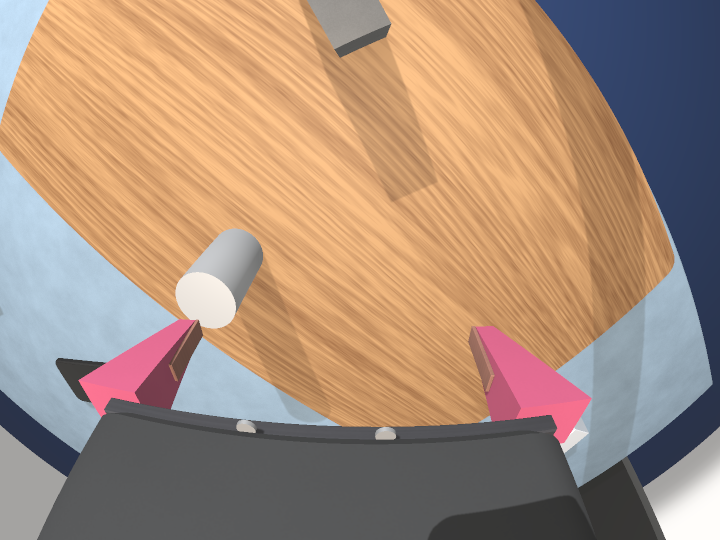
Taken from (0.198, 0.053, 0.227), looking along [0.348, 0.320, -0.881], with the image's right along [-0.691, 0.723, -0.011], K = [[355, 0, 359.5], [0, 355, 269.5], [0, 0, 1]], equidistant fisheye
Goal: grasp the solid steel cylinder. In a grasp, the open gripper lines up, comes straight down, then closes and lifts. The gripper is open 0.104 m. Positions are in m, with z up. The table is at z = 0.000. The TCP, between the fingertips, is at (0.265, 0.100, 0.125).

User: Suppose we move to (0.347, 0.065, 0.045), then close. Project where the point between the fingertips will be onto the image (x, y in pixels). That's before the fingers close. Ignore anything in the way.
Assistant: (217, 294)

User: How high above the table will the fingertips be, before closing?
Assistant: 0.045 m

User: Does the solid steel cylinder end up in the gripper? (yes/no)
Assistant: yes

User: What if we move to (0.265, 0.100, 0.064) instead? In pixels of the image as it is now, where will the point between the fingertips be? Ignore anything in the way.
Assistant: (340, 259)

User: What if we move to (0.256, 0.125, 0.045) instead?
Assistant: (384, 261)

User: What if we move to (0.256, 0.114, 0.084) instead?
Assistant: (372, 282)

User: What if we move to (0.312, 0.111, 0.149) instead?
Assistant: (271, 446)

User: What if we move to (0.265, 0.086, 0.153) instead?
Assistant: (287, 365)

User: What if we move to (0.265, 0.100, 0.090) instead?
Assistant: (337, 285)
